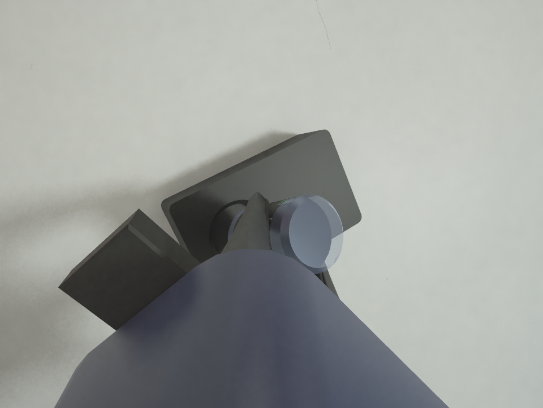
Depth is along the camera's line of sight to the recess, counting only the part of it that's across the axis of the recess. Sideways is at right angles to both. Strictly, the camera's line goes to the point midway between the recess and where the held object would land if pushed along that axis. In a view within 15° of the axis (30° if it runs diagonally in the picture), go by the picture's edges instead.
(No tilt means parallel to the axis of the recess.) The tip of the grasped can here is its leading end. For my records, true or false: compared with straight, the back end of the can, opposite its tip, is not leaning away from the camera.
False

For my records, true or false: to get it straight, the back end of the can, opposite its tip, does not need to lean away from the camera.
True

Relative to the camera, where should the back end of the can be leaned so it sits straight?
Toward the camera

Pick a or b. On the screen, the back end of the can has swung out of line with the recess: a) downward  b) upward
b

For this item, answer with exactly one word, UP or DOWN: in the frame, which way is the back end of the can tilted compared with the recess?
UP

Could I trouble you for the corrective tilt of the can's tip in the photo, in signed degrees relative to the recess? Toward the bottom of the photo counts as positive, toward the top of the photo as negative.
-14°
